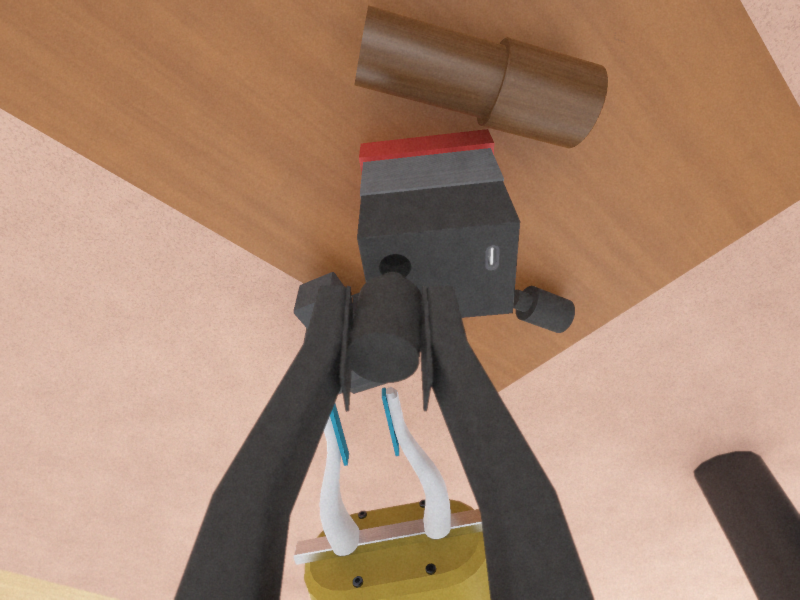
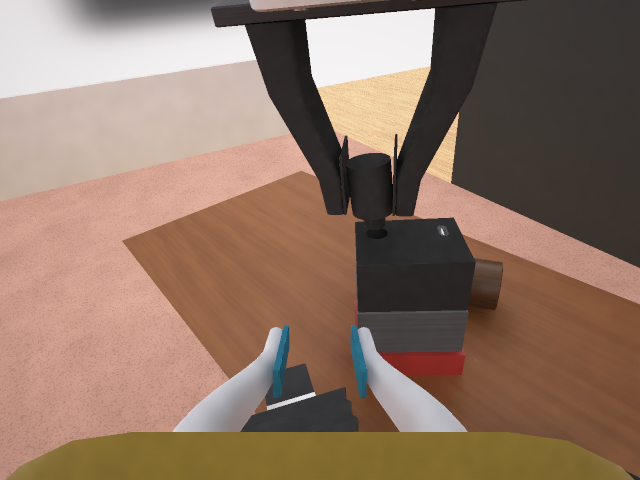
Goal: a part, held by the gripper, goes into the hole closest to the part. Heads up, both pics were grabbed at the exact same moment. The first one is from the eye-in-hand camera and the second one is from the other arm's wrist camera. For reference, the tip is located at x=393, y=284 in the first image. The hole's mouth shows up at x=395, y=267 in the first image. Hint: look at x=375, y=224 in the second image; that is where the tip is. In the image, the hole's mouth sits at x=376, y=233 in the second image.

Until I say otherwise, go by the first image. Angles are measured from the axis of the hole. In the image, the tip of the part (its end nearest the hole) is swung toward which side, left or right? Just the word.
right
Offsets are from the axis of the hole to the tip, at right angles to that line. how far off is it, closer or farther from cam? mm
farther, 2.3 mm
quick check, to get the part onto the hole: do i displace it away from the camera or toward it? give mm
toward the camera, 2.3 mm
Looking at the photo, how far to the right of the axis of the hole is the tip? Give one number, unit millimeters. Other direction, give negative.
-0.8
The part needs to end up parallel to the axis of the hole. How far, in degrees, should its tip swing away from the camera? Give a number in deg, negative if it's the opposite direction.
-1
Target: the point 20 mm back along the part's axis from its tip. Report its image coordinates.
x=387, y=325
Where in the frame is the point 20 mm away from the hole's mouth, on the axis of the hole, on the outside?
x=395, y=306
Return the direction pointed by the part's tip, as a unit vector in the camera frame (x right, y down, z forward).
[0.07, -0.64, 0.76]
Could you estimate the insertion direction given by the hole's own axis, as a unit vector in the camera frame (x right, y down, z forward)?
[-0.02, -0.65, 0.76]
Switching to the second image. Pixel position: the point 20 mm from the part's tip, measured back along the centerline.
x=370, y=188
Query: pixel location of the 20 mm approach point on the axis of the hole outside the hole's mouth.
x=376, y=197
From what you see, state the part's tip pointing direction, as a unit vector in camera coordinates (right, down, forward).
[0.17, 0.84, 0.51]
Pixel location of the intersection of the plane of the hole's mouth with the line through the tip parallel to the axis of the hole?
x=375, y=235
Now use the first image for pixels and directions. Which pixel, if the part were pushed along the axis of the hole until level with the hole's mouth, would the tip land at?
x=392, y=272
